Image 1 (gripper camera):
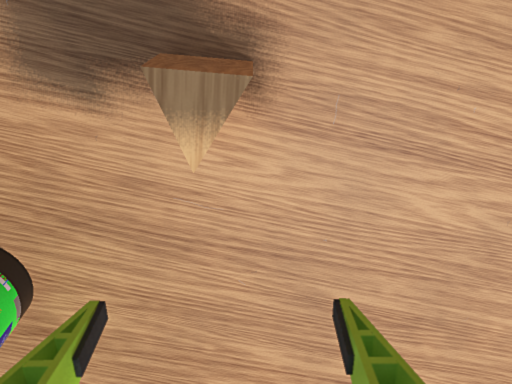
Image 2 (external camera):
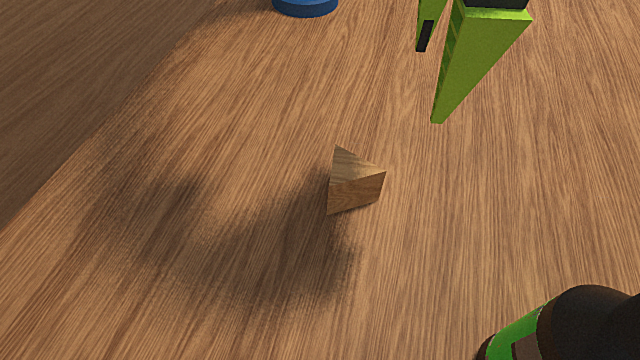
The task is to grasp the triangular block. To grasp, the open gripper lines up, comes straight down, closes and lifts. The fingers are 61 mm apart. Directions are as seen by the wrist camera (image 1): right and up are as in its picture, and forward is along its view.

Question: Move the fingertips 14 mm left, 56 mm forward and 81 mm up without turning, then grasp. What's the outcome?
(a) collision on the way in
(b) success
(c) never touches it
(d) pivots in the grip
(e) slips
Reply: b

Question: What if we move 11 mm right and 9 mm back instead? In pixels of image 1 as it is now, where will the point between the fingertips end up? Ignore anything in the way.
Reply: (262, 317)

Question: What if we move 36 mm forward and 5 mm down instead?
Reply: (228, 295)

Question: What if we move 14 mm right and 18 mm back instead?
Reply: (274, 329)
